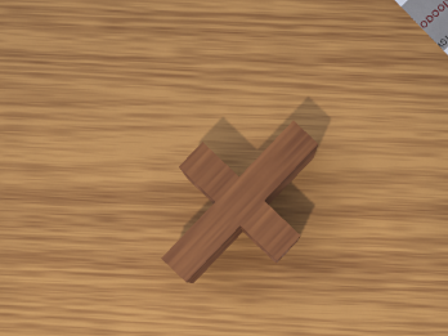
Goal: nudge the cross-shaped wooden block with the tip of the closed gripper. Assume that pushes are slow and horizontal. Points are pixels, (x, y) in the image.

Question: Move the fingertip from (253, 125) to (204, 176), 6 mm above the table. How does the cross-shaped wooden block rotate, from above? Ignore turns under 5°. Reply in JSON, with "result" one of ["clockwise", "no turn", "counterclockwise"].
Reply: {"result": "counterclockwise"}
